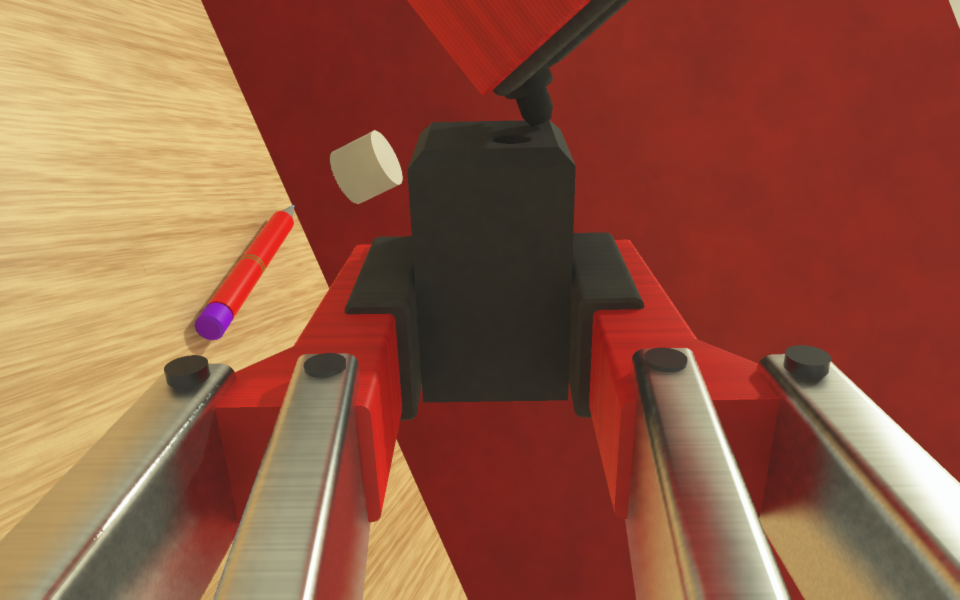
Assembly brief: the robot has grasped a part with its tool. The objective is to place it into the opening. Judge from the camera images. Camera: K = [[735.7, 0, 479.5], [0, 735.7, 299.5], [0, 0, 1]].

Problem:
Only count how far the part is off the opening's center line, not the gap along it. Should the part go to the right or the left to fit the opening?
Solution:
It should go to the left.

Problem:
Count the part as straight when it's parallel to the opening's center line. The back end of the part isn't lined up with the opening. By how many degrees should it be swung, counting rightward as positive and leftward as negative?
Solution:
+20°

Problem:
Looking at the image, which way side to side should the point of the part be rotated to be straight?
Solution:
Left

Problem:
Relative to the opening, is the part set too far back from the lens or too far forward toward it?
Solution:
Too far back from the lens, 7.9 mm.
